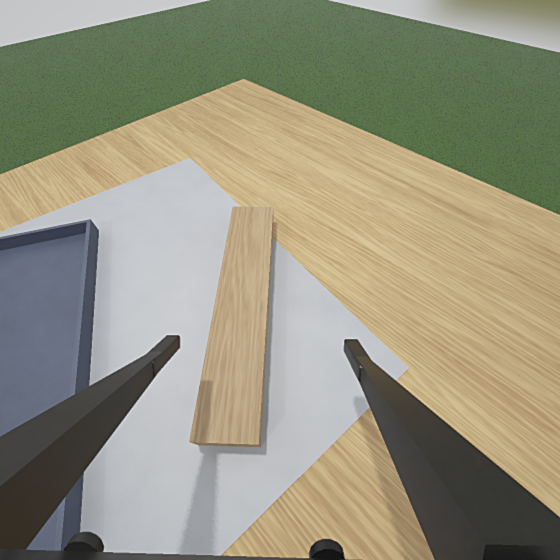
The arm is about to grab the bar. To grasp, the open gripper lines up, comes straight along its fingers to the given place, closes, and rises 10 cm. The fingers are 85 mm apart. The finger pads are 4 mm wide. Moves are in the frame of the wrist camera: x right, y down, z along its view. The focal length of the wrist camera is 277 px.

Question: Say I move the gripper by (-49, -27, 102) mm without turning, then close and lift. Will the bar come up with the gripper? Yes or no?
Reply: No

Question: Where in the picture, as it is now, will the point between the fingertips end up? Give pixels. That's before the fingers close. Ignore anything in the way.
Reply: (214, 286)

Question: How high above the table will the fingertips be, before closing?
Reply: 13 mm

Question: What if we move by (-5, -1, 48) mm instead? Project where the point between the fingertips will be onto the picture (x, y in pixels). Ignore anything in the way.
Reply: (259, 326)

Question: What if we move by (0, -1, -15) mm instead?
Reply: (259, 349)
